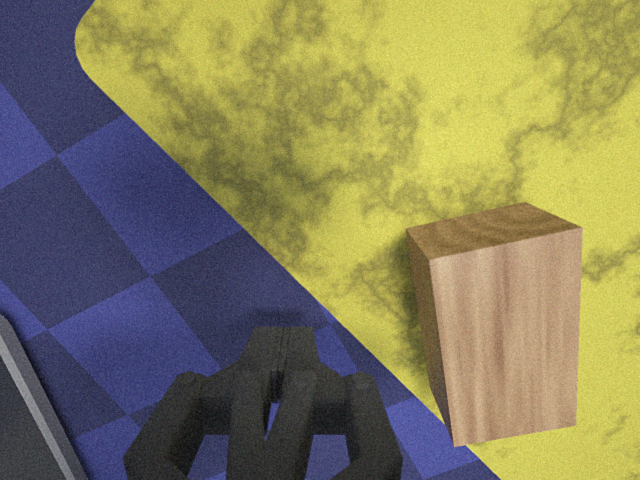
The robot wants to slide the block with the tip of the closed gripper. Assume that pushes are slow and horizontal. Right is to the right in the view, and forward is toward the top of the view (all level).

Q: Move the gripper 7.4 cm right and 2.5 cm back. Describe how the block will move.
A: It slides, and turns counterclockwise by about 35° (seen from above).
